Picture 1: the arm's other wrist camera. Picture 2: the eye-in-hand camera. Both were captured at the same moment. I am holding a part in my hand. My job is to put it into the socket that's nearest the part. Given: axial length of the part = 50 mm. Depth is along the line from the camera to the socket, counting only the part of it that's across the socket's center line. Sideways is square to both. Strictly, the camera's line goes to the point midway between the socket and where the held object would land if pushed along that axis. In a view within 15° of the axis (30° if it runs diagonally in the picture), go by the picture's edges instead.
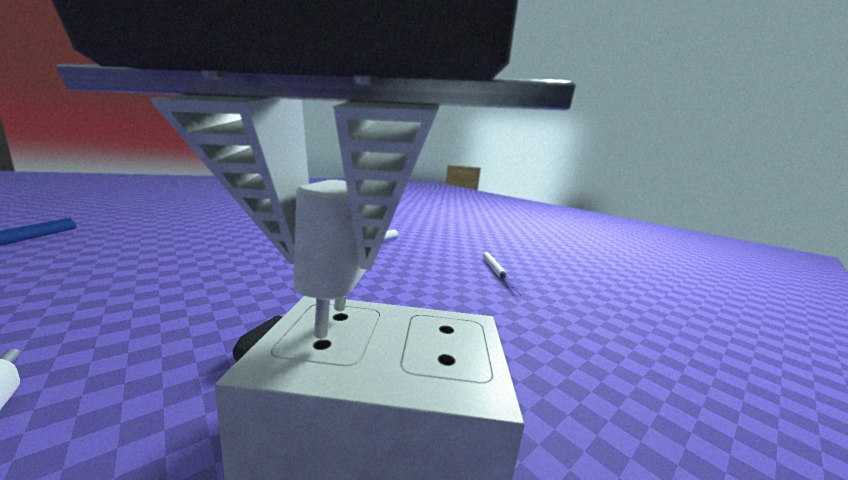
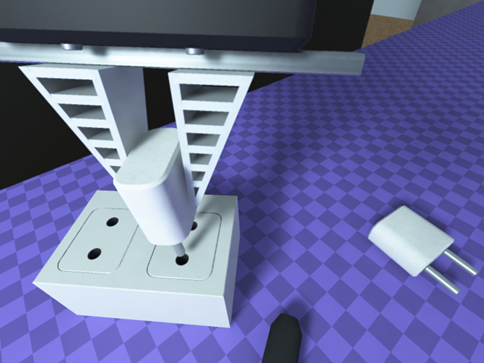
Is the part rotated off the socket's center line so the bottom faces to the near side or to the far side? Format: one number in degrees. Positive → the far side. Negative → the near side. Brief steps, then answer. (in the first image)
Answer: If it were straight, the part would be seen about 59° from end-on
It's seen about 58° from end-on
Its tail end leans 59 - 58 = 1° to the near side, so its bottom points to the far side
=> 1

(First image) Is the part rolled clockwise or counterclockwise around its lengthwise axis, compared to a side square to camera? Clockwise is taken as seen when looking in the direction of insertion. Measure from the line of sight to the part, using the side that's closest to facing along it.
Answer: Clockwise

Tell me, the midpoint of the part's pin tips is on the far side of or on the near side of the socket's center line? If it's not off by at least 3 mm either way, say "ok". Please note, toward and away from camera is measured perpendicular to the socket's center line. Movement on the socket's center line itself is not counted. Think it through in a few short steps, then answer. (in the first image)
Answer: The first image: bottom at (331, 321), socket at (332, 329)
The second image: bottom at (186, 235), socket at (187, 241)
Let g be the gap along the axis, d the offset away from the first image's camera, and s the offset to the right in the first image
s ≈ -0.4 mm
In the first image it looks 2.9 mm out along the axis: 0.85 g + 0.53 d = 2.9
In the second image it looks 3.0 mm out along the axis: 0.58 g - 0.81 d + 0.13 s = 3.0
Solving: g = 4.0 mm, d = -0.9 mm
=> ok

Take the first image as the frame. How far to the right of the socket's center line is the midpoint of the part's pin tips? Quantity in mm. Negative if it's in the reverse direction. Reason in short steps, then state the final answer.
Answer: Bottom at (331, 321), socket at (332, 329)
Gap along the axis ≈ 4.0 mm
Pushed straight in, it lands at (330, 331)
Its miss has a component of 1.1 px left
Scale that way ≈ 2.79 px/mm
Offset = 1.1 / 2.79 = 0.4 mm
=> -0.4

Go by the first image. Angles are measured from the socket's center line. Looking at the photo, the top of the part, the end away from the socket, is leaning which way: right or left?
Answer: right

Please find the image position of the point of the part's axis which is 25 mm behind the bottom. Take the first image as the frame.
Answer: (335, 258)

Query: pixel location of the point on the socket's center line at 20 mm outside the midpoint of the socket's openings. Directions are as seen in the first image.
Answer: (332, 280)

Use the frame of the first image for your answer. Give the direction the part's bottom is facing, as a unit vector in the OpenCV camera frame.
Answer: [-0.14, 0.95, 0.27]

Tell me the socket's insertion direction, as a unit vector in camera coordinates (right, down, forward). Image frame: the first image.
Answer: [-0.09, 0.96, 0.27]

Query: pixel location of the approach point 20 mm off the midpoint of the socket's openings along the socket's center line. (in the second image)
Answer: (178, 216)

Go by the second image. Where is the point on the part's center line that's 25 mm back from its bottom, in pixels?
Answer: (171, 200)

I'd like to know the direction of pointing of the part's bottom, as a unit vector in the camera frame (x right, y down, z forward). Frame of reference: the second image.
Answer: [0.09, 0.72, 0.69]

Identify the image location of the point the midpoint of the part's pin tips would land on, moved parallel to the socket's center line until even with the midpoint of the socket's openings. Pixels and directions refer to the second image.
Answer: (187, 239)
